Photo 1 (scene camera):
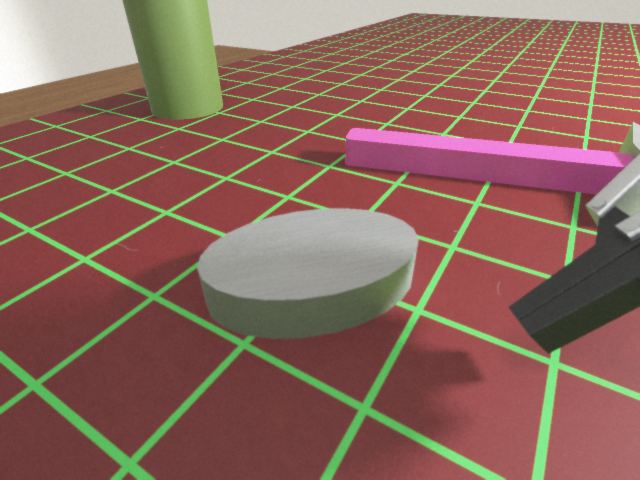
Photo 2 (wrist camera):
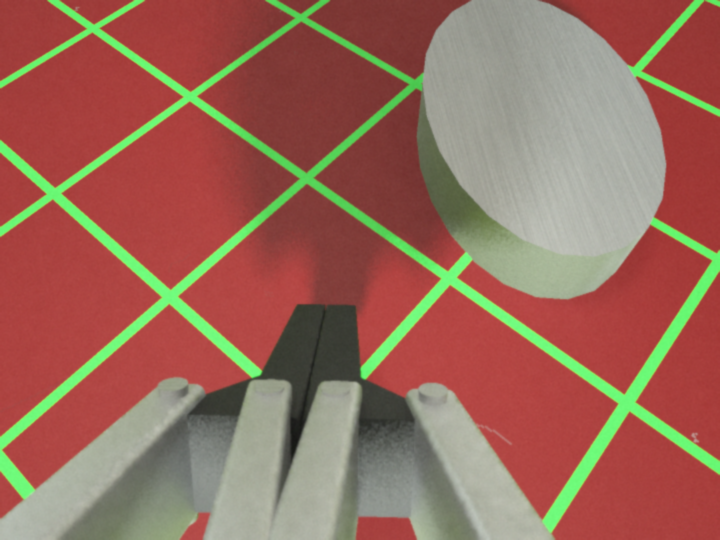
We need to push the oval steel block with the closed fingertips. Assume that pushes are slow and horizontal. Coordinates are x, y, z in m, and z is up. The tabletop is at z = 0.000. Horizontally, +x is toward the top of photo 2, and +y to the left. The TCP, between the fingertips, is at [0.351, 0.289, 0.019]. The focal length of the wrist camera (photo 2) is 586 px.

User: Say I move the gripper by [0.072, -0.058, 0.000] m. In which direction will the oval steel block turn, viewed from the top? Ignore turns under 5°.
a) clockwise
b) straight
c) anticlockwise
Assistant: b

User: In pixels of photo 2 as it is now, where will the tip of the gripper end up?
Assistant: [528, 116]
